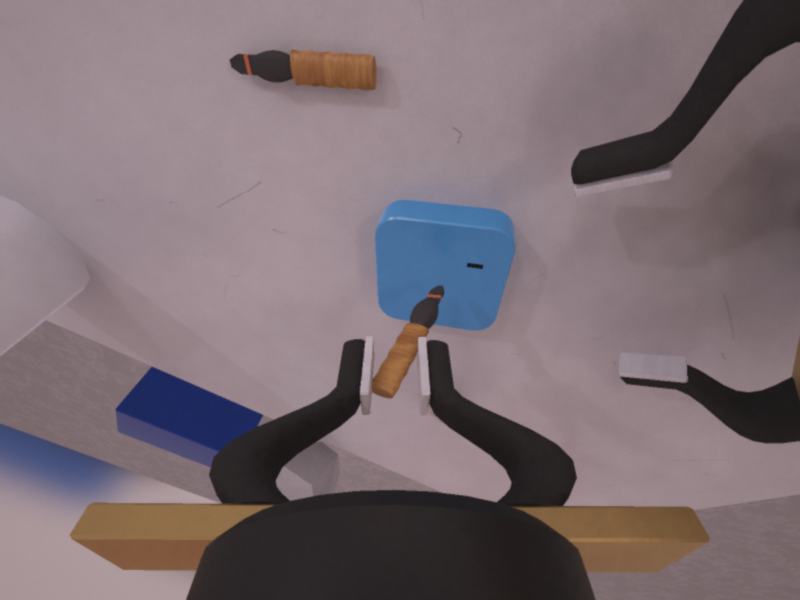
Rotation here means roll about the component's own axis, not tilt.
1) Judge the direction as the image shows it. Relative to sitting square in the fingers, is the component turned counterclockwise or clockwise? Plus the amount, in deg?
23° counterclockwise
